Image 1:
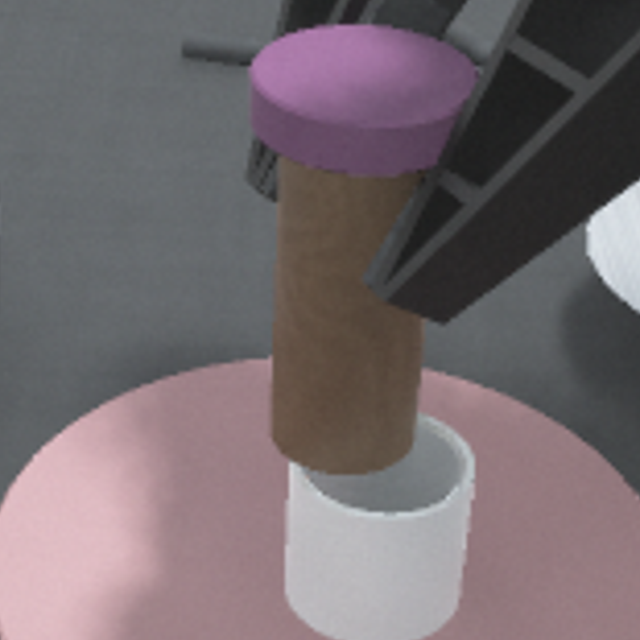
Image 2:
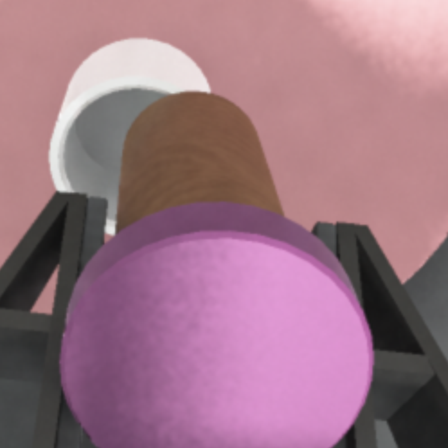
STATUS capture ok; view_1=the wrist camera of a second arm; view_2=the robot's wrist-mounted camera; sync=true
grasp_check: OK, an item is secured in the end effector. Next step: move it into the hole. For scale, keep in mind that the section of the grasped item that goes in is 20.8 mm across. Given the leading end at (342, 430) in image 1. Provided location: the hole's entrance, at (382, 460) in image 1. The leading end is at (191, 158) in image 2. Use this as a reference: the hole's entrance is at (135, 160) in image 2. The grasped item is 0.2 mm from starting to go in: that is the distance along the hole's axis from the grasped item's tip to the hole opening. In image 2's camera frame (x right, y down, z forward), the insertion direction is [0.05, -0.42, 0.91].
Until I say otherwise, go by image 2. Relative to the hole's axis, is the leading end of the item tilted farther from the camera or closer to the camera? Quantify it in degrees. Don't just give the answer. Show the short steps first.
If it were straight, the item would be seen about 21° from end-on
It's seen about 21° from end-on
Its back end leans 21 - 21 = 0°
Answer: 0°
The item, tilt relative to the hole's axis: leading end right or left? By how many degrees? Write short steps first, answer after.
Leading end at (191, 158)
50 mm back along its center line: (211, 340)
If it were straight, that would be at (209, 340)
The difference has a component of 1.8 px right
At about 10.3 px/mm, that's 1.8 / 10.3 = 0.2 mm
Its back end leans asin(0.2 / 50) = 0° that way
Answer: 0°
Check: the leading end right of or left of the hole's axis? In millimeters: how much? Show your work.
Leading end at (191, 158), hole at (135, 160)
Gap along the axis ≈ 0.2 mm
Pushed straight in, it lands at (191, 157)
Its miss has a component of 56.0 px right
Scale that way ≈ 6.66 px/mm
Offset = 56.0 / 6.66 = 8.4 mm
Answer: Right, 8.4 mm
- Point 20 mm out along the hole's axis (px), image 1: (392, 341)
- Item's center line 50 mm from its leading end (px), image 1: (363, 111)
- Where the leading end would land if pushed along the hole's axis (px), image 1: (342, 431)
